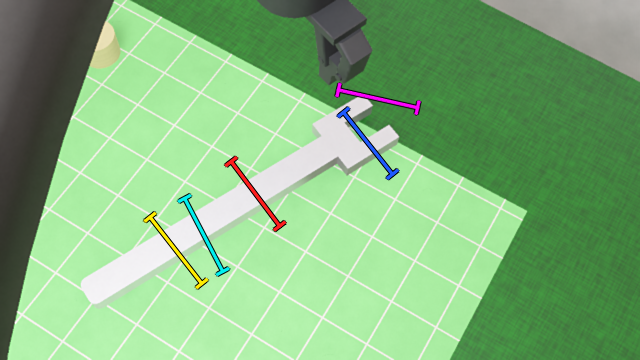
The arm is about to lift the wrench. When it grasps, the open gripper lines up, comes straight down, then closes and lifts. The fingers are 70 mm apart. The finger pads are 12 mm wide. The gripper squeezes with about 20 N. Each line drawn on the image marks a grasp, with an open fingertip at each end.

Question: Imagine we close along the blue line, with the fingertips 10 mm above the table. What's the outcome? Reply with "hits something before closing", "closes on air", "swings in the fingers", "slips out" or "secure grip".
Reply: hits something before closing
